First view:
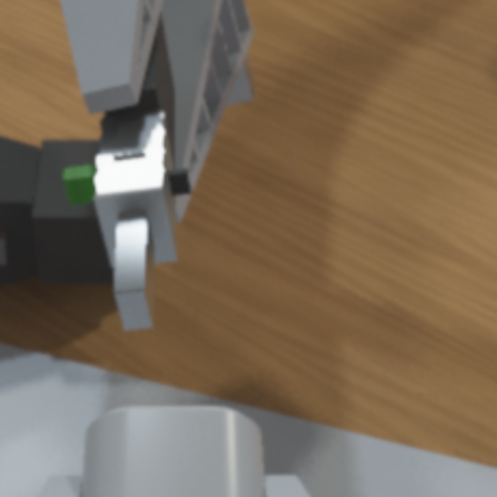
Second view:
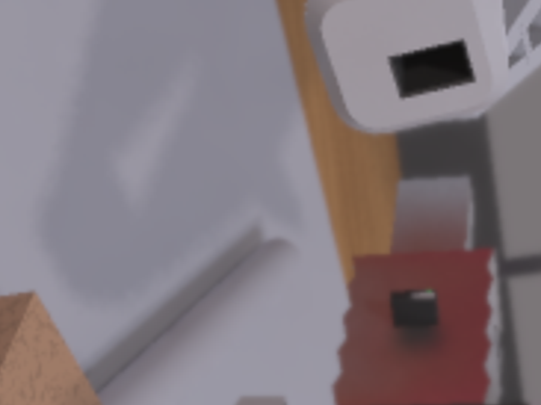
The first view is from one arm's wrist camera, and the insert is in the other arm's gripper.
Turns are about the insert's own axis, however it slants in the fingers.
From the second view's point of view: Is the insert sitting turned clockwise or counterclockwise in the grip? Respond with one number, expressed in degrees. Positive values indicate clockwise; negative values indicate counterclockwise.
-7
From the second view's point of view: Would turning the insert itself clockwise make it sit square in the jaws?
yes
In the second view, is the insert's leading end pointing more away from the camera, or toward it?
away
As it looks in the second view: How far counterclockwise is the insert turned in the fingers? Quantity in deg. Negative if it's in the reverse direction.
7
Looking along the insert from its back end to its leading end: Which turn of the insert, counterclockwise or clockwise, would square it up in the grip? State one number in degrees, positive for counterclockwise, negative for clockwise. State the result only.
-7
